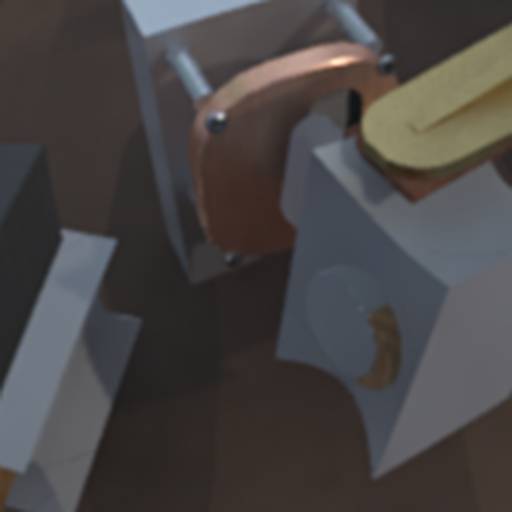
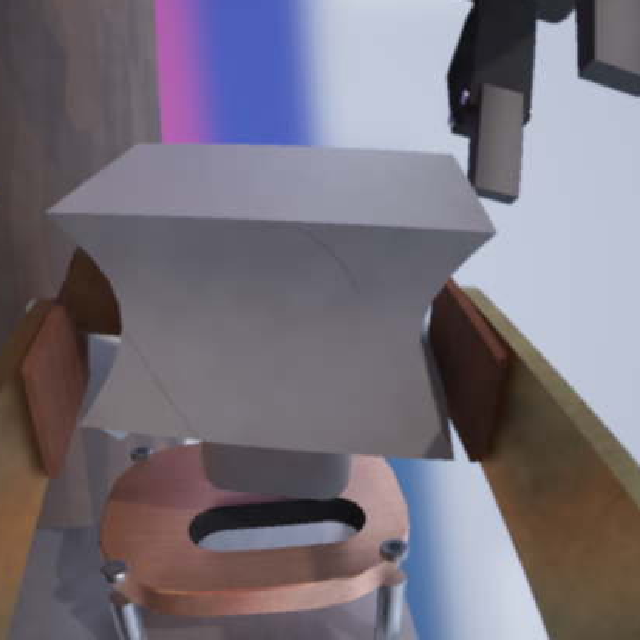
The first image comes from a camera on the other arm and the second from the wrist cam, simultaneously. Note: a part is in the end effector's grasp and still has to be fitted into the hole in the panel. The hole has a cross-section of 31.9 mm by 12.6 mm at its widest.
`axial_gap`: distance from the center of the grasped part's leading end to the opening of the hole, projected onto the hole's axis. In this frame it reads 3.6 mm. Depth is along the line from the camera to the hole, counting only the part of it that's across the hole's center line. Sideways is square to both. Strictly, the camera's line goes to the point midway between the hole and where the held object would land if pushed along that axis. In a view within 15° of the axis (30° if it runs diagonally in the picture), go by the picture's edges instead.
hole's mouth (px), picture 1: (334, 142)
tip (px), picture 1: (302, 165)
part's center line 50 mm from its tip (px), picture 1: (450, 317)
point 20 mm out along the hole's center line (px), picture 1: (376, 204)
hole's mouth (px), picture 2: (277, 523)
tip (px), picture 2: (275, 479)
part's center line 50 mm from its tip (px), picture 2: (279, 238)
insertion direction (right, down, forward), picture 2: [0.09, 0.95, 0.28]
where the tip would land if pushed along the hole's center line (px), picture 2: (276, 493)
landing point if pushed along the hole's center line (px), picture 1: (296, 155)
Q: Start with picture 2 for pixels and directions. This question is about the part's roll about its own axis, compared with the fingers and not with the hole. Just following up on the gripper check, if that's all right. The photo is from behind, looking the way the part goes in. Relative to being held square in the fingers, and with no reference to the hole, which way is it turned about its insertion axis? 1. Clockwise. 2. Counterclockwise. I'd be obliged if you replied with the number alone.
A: 1
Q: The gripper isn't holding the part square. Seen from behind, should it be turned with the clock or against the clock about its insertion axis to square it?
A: It should be turned against the clock.
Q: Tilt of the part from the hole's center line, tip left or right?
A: left
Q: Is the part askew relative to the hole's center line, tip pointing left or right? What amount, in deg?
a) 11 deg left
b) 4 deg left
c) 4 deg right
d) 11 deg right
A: b
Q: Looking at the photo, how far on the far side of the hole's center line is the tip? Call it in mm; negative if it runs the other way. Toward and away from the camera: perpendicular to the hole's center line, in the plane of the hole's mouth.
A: 10
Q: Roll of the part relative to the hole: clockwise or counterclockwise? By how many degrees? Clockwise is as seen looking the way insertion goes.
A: clockwise, 12 deg
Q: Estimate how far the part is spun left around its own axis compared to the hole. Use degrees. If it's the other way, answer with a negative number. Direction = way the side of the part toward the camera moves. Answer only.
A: 12
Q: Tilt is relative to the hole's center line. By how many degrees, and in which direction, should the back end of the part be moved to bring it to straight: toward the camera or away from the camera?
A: 9°, away from the camera
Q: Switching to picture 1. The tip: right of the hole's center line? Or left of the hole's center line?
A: left
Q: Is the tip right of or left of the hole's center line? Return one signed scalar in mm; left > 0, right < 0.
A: 9
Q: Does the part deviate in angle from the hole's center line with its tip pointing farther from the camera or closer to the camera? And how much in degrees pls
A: 0 deg
